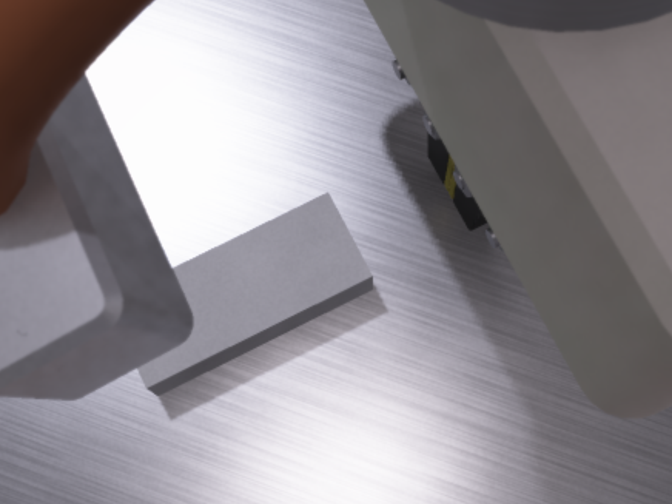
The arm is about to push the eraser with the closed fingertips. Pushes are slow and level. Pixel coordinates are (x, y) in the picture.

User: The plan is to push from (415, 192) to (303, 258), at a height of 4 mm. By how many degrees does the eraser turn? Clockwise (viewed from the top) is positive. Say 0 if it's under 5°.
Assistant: 0
